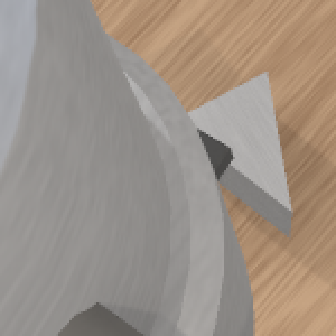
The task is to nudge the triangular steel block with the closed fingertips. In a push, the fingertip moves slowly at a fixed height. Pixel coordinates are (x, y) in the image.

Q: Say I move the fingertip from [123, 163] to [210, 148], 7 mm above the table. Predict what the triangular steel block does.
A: It slides, and turns clockwise by about 25° (seen from above).
